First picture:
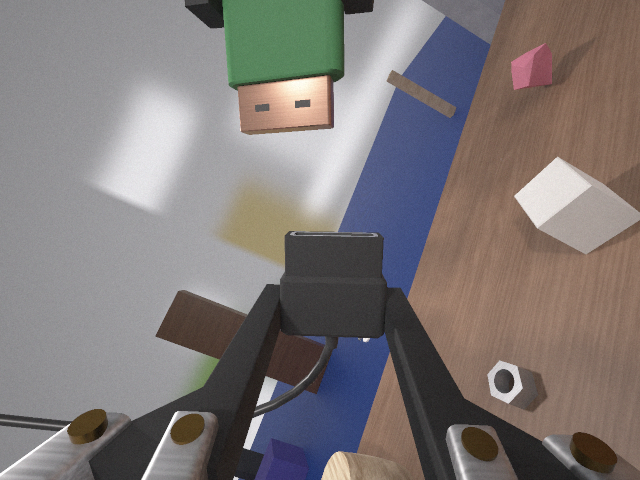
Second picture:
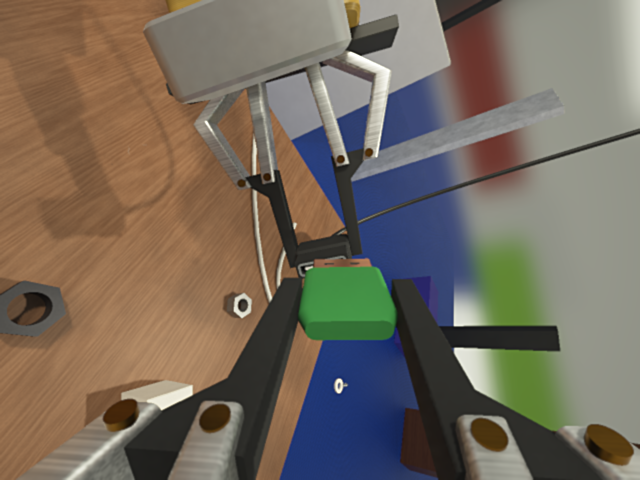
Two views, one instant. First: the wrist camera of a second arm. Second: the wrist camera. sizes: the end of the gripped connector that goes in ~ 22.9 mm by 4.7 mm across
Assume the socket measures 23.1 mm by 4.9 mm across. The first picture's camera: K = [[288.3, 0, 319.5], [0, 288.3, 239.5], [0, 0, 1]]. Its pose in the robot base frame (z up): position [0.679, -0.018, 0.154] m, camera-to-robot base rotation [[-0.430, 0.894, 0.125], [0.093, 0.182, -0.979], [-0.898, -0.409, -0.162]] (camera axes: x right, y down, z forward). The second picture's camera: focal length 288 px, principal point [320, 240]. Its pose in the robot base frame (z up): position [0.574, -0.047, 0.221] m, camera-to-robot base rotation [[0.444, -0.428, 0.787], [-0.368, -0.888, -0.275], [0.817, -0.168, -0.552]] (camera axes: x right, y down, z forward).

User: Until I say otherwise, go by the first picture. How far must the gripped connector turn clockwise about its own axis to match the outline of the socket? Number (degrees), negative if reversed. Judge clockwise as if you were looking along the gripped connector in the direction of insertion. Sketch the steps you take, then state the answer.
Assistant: Across its tip, its midline runs from [244, 133] to [332, 126]
Matched to the socket, that would run from [240, 131] to [333, 128]
So it's rolled about 12° clockwise
So: -12
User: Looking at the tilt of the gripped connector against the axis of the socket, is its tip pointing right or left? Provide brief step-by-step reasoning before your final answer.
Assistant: Tip at [286, 130]
20 mm back along its center line: [282, 39]
If it were straight, that would be at [285, 39]
The difference has a component of 2.8 px left
At about 4.35 px/mm, that's 2.8 / 4.35 = 0.6 mm
Its tail end leans asin(0.6 / 20) = 2° that way, so its tip points right
So: right
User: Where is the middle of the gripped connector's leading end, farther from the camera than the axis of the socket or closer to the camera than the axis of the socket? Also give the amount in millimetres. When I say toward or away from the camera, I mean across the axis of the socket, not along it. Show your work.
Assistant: The first picture: tip at [286, 130], socket at [333, 234]
The second picture: tip at [341, 264], socket at [322, 266]
Let g be the gap along the axis, d the offset away from the first picture's camera, and s the offset to the right in the first picture
s ≈ -12.7 mm
In the first picture it looks 25.0 mm out along the axis: 0.99 g + 0.16 d + 0.01 s = 25.0
In the second picture it looks -1.8 mm out along the axis: 0.4 g + 0.84 d + 0.37 s = -1.8
Solving: g = 26.9 mm, d = -9.4 mm
So: 9.4 mm closer
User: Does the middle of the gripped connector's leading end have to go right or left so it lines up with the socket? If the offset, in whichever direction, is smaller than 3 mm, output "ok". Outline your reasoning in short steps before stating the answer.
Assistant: Tip at [286, 130], socket at [333, 234]
Gap along the axis ≈ 27.1 mm
Pushed straight in, it lands at [287, 240]
Its miss has a component of 45.8 px left
Scale that way ≈ 3.61 px/mm
Offset = 45.8 / 3.61 = 12.7 mm
So: right
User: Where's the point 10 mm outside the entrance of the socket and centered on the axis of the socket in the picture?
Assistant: [334, 199]
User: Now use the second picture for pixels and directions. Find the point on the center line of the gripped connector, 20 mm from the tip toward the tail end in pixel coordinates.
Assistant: [344, 286]
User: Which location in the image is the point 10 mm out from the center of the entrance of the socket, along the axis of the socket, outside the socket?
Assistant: [321, 274]
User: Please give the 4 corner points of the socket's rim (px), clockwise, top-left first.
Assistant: [299, 266], [343, 257], [345, 266], [302, 274]
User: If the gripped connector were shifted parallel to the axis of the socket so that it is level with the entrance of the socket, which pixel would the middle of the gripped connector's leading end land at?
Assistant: [340, 242]
